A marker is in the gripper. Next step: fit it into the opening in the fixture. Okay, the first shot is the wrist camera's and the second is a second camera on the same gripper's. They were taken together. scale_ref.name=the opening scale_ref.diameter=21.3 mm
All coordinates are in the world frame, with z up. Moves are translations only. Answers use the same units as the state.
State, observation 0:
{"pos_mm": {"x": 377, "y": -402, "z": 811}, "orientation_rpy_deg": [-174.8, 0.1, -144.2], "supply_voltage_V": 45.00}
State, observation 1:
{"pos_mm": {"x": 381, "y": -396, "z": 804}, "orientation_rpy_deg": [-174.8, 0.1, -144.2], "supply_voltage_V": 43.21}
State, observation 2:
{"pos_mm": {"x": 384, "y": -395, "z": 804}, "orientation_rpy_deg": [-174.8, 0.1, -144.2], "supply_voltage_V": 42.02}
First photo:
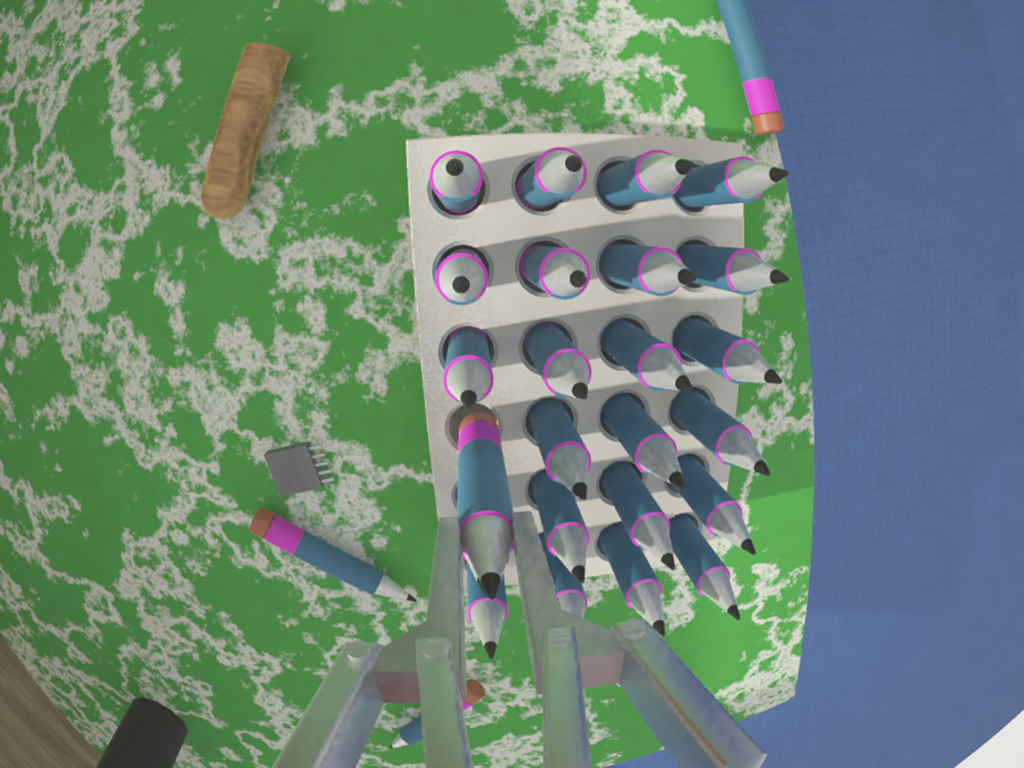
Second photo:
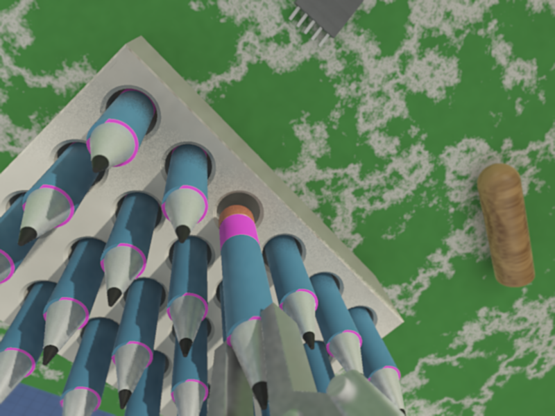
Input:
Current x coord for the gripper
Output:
384

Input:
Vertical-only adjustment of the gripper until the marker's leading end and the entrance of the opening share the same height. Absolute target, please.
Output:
{"x": 384, "y": -395, "z": 801}

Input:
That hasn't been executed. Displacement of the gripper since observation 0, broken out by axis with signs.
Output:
{"x": 7, "y": 7, "z": -7}

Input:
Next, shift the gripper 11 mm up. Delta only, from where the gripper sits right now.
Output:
{"x": 0, "y": 0, "z": 11}
